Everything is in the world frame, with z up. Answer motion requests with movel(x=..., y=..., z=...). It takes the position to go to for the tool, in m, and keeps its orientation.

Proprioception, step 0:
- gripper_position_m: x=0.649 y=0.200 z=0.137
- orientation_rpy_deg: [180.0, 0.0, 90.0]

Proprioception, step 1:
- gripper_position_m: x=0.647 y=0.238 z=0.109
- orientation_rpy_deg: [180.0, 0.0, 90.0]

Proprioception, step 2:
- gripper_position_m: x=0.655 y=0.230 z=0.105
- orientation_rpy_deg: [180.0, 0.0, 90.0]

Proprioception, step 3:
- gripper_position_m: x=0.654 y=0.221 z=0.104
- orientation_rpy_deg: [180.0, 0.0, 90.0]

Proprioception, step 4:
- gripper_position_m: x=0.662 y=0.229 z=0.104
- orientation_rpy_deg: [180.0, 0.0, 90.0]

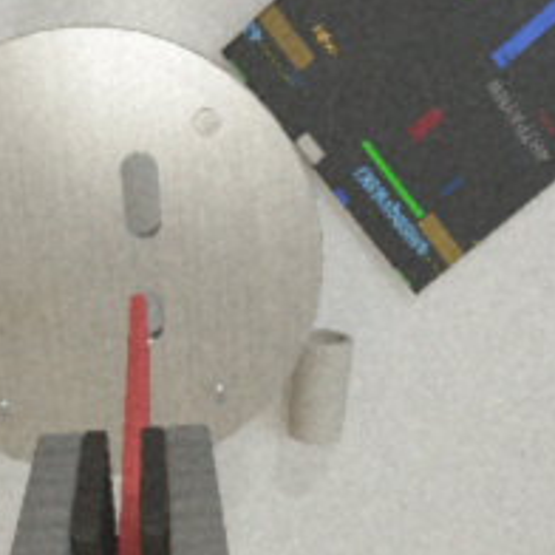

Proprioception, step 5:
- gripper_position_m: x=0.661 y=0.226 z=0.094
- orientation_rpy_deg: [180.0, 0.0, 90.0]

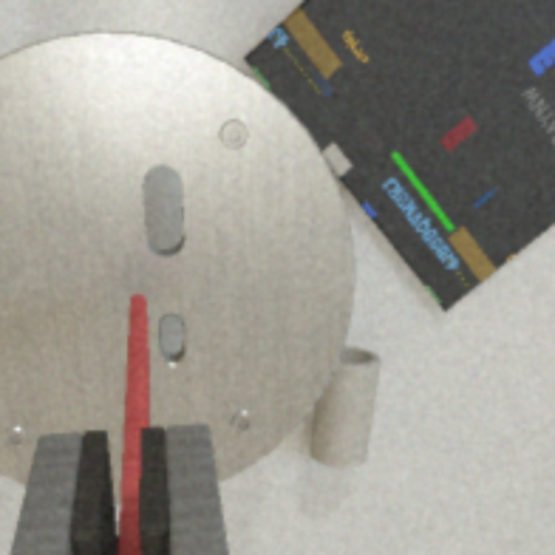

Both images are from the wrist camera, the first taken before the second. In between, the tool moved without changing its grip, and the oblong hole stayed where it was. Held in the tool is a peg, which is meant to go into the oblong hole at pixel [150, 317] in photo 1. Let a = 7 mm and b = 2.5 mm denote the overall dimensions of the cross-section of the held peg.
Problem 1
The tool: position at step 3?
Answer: x=0.654 y=0.221 z=0.104
